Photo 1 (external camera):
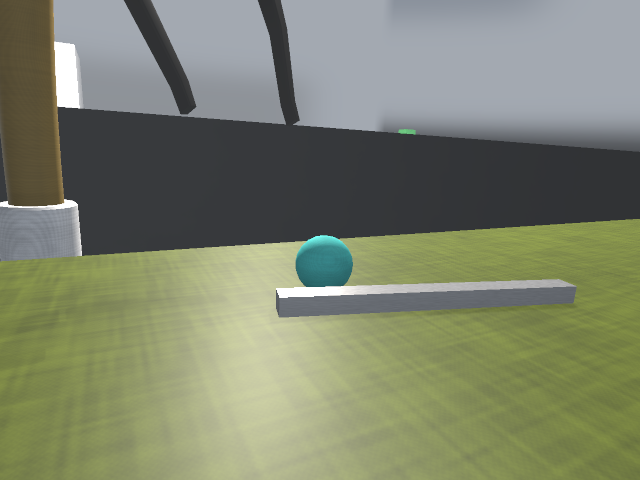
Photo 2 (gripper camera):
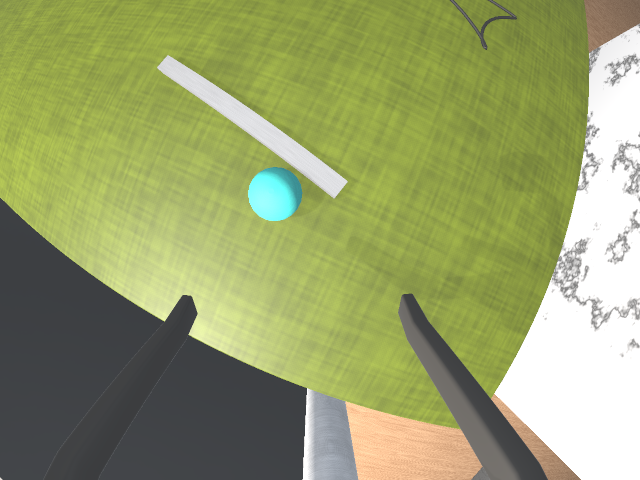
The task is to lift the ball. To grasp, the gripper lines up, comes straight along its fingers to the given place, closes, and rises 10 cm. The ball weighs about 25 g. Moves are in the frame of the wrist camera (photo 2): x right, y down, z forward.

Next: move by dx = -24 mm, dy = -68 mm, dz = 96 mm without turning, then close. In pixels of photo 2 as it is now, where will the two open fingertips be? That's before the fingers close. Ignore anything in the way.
[216, 194] and [336, 191]

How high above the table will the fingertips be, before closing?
26 mm

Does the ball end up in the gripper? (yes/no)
yes
